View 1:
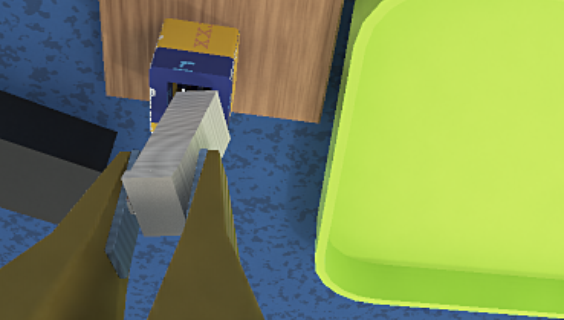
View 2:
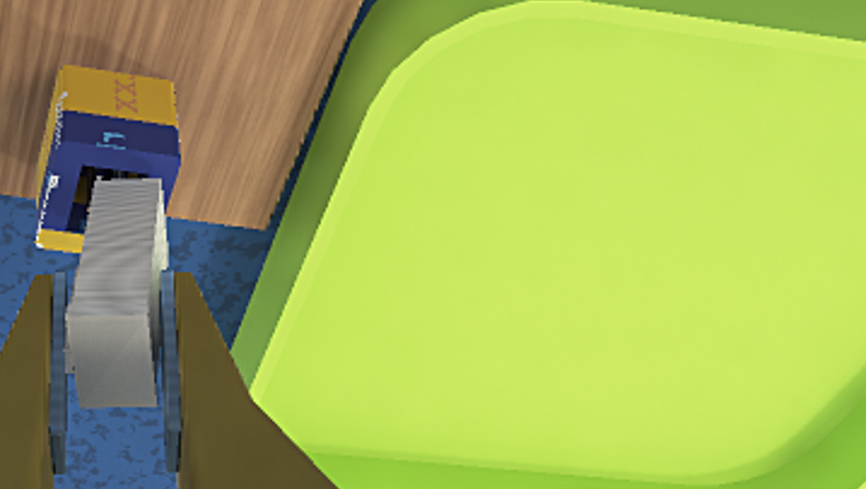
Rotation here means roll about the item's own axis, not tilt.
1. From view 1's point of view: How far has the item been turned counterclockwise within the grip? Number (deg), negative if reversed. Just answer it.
5
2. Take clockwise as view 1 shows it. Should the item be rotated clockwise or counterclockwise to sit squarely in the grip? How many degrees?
clockwise, 5°
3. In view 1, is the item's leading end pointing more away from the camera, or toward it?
away
